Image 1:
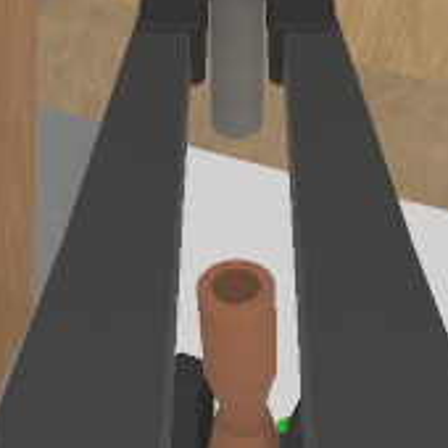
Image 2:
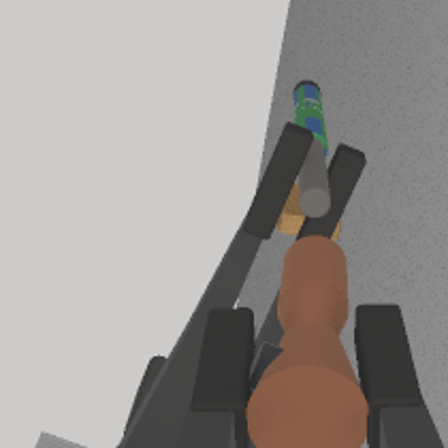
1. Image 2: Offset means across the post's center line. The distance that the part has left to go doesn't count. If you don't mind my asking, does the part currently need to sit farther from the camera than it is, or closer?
closer

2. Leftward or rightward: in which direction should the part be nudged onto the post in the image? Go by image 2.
Rightward

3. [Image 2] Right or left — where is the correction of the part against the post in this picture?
Right

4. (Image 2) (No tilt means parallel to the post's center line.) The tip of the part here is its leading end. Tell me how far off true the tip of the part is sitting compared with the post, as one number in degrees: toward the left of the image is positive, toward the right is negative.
-2°
